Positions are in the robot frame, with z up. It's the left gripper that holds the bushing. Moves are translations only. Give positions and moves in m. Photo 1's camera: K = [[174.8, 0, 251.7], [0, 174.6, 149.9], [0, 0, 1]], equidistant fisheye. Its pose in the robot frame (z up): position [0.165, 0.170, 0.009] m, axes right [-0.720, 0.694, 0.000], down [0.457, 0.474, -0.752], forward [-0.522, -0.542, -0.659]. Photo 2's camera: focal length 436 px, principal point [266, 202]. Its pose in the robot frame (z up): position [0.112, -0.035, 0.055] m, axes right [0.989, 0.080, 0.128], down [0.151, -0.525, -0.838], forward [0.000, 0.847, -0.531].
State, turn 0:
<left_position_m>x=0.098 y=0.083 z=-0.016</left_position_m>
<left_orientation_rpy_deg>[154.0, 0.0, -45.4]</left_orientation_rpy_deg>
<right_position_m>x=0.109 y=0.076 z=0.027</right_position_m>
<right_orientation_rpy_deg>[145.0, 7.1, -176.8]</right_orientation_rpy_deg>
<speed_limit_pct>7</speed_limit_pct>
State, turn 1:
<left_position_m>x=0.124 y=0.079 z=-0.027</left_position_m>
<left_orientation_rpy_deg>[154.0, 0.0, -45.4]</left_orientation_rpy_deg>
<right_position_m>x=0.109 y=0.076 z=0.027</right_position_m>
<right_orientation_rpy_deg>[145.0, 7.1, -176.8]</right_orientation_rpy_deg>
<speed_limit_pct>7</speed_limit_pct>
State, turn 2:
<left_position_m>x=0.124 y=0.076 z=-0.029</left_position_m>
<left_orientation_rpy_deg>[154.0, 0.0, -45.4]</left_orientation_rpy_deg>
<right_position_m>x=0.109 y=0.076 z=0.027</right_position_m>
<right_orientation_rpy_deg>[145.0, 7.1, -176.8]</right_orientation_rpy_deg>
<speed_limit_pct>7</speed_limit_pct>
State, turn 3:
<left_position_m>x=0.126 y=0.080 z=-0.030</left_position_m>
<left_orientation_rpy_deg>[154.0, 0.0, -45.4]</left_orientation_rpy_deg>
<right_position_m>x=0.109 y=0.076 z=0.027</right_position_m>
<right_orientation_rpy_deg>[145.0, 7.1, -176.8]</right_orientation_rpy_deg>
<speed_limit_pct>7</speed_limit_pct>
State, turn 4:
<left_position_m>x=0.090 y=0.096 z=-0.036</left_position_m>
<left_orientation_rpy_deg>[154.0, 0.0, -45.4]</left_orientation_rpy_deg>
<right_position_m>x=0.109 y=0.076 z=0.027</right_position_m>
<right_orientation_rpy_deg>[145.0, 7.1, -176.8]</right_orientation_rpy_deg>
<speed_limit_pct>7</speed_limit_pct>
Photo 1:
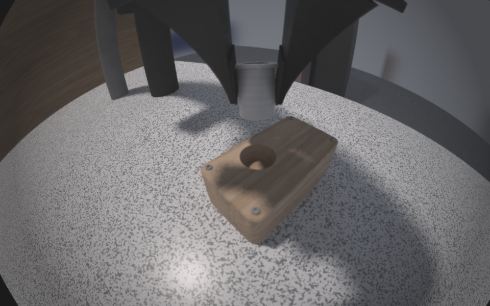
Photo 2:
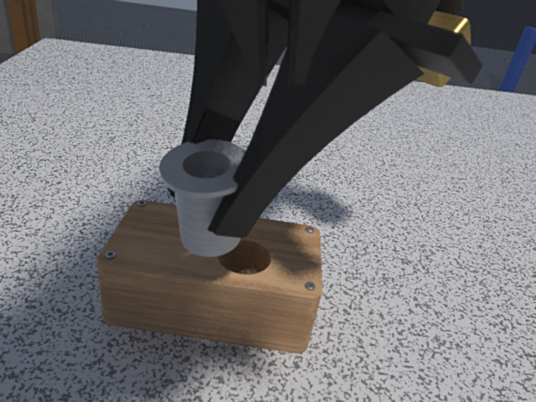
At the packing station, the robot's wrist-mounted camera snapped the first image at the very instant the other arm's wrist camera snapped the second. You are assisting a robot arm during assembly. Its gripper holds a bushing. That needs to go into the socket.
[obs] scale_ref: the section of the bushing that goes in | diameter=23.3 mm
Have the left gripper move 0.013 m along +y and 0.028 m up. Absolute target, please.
x=0.090 y=0.109 z=-0.008
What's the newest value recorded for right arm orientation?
[145.0, 7.1, -176.8]
